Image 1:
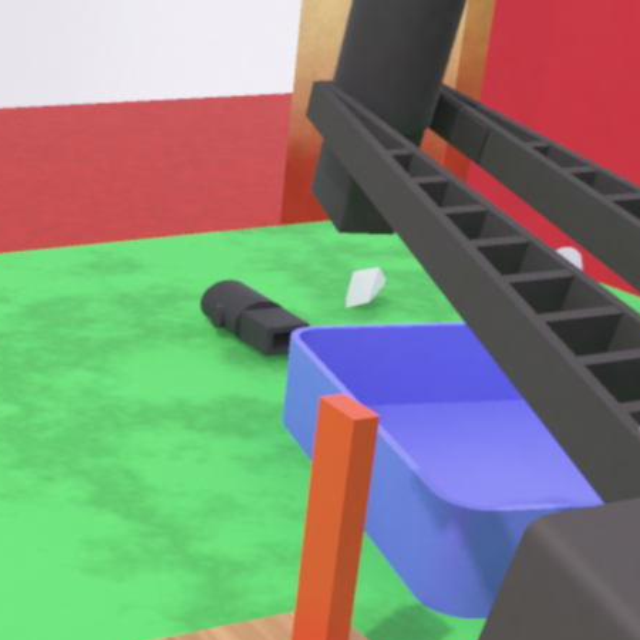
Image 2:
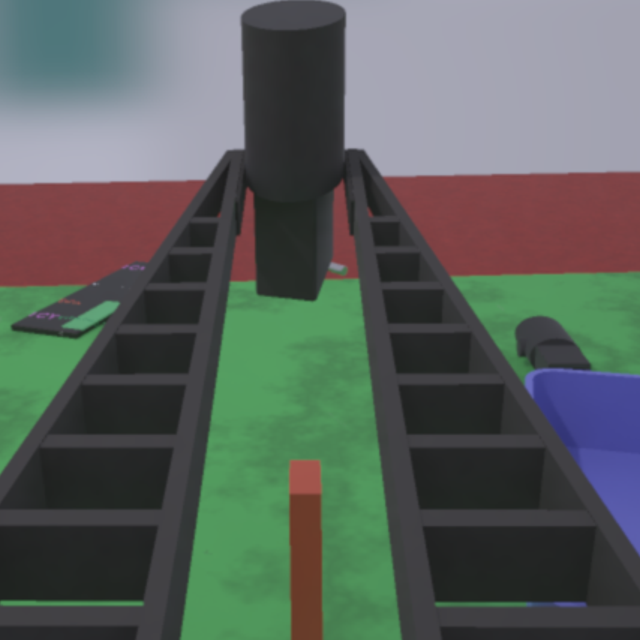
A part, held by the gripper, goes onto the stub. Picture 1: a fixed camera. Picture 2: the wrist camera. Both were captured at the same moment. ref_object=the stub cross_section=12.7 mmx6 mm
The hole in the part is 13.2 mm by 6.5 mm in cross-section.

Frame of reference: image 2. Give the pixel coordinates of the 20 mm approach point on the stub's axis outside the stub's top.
(303, 375)
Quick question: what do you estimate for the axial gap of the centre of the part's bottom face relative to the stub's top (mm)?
37.7 mm
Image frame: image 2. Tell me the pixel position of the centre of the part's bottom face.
(296, 275)
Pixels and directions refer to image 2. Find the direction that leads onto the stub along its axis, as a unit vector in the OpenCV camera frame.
[0.01, 0.99, 0.12]
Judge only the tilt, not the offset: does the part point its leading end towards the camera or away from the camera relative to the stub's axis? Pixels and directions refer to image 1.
Away
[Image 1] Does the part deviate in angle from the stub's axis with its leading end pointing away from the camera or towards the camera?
Away
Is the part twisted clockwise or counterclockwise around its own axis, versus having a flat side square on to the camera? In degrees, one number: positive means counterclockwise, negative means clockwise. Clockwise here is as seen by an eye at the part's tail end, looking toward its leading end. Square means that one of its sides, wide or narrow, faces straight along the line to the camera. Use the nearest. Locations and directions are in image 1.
25
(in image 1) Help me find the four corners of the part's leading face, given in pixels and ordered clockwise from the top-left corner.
(308, 189), (364, 191), (395, 236), (337, 233)
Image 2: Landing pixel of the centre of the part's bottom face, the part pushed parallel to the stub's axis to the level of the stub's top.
(298, 462)
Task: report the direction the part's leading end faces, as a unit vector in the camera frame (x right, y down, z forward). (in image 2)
[0.01, 0.94, 0.34]
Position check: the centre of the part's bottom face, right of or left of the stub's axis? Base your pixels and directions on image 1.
Left
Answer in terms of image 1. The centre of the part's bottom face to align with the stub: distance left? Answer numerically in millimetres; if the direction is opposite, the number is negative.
-4.1
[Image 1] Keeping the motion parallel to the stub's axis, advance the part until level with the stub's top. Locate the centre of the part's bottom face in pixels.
(329, 397)
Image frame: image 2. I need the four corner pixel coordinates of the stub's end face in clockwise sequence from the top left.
(289, 459), (320, 459), (321, 494), (288, 494)
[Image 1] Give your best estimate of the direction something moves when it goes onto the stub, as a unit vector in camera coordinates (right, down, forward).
[-0.03, 0.89, 0.45]
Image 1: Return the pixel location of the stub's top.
(349, 406)
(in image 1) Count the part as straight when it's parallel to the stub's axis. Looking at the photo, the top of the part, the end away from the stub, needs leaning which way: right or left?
left
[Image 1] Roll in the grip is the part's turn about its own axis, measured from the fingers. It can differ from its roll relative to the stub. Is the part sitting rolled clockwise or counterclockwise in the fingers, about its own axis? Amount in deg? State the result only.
Clockwise, 12°
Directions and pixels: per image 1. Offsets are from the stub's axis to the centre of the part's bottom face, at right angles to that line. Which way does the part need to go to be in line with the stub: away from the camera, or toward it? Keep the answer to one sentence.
It needs to go toward the camera.
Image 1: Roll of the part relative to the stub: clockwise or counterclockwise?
Clockwise
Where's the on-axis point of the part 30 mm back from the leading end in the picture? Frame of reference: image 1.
(393, 55)
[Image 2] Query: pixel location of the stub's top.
(305, 476)
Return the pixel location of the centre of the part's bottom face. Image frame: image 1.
(351, 212)
